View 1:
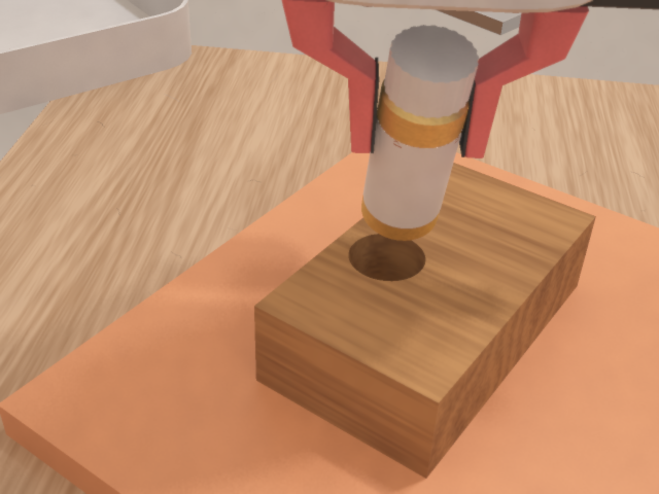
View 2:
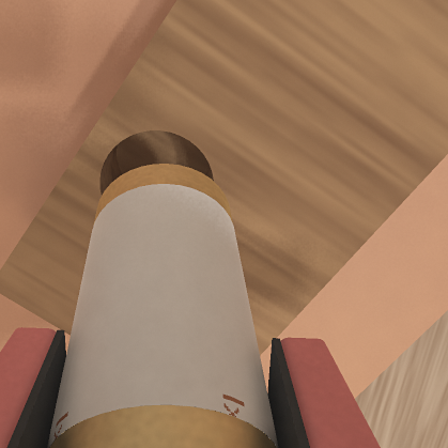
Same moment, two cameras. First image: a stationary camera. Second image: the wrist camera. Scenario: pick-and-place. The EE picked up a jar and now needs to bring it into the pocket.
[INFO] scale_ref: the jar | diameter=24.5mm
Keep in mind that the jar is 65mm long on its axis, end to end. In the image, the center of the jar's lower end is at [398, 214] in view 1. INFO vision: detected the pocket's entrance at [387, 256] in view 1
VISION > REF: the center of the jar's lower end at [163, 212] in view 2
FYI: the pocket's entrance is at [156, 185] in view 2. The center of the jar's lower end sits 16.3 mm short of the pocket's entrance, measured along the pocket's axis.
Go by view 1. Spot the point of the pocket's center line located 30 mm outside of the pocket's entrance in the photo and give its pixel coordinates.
[394, 179]
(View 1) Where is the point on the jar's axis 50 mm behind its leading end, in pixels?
[424, 96]
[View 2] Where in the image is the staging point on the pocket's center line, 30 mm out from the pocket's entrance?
[142, 255]
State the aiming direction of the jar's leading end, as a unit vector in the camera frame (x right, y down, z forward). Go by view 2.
[0.00, -0.51, 0.86]
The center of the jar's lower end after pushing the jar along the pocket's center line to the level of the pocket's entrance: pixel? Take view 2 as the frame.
[167, 181]
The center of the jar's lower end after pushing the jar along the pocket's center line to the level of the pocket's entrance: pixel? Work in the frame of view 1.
[394, 254]
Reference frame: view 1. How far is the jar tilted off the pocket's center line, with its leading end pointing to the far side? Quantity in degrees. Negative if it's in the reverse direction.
14.2
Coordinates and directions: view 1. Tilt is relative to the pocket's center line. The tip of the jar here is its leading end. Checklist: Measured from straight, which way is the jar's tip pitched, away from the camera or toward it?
The tip is pitched 14.2° away from the camera.
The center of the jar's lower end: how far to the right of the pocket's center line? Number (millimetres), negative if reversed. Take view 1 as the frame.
2
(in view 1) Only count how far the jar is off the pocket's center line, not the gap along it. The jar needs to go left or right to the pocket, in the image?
Left
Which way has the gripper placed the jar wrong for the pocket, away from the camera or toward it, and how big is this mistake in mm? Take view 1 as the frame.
Away from the camera, 1 mm.
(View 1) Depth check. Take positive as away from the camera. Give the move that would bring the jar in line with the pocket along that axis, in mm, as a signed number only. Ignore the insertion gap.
-1
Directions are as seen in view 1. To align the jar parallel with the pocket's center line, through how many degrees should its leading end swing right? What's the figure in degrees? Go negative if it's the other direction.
4.4
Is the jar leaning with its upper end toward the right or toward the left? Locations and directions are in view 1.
Its upper end is leaning toward the right.
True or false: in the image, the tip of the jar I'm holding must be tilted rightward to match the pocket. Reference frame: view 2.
True
